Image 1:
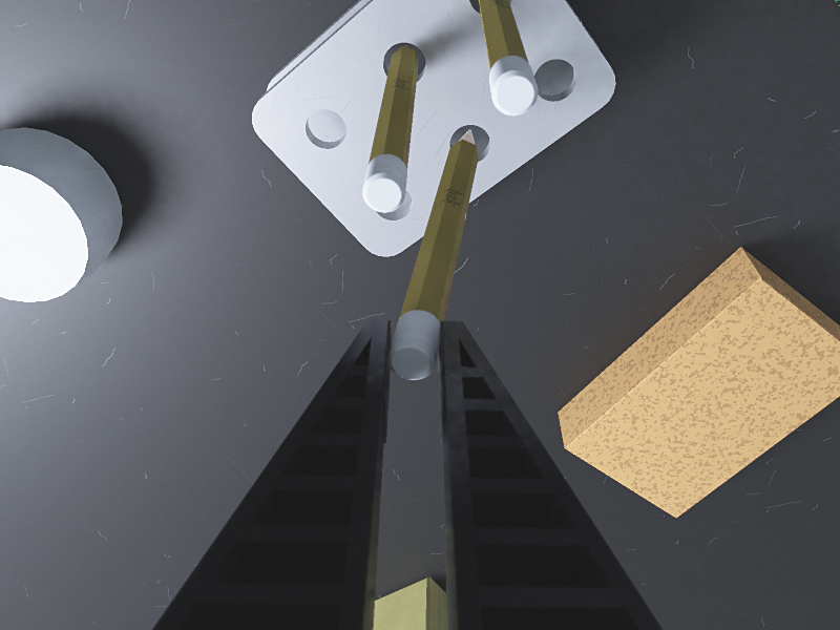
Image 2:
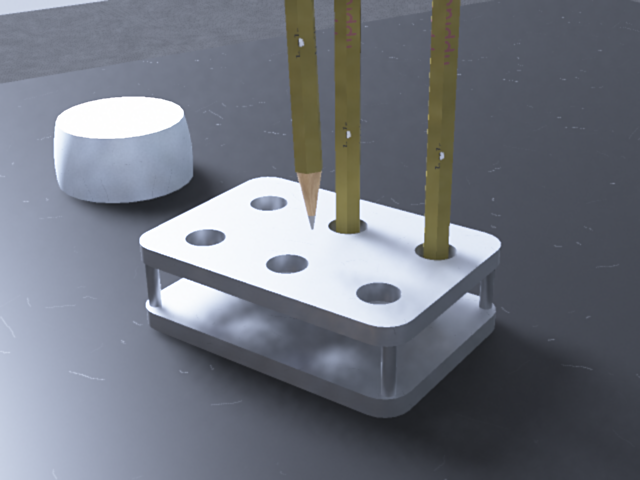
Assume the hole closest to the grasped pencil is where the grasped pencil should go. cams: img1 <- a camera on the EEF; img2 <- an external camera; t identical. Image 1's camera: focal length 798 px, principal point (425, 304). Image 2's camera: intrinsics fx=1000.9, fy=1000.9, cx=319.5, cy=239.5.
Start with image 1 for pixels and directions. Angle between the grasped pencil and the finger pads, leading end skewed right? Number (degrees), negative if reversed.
8

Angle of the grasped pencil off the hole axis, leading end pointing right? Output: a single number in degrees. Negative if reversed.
7

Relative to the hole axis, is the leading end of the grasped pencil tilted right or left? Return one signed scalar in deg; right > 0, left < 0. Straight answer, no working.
7

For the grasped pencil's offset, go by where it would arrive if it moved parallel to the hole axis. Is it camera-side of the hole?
Yes.

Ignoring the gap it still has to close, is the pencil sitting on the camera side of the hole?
Yes

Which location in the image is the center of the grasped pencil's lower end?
(469, 130)

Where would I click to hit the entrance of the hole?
(470, 144)

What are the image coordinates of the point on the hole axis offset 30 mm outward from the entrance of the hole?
(472, 176)

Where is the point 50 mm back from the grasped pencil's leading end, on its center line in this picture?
(455, 189)

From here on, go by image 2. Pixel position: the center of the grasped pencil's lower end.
(312, 229)

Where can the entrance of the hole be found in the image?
(287, 263)

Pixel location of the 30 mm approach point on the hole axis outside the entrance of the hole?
(284, 184)

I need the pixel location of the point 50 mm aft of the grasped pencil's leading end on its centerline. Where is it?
(304, 86)

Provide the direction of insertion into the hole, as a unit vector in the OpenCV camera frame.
[0.01, 0.90, 0.44]

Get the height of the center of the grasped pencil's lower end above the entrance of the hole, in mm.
11.8 mm

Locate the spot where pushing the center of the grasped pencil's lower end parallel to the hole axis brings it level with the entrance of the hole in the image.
(312, 259)

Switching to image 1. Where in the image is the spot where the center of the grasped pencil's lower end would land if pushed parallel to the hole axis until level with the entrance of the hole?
(469, 119)

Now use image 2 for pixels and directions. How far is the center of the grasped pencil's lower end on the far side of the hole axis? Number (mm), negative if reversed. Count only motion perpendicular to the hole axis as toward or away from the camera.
2.9
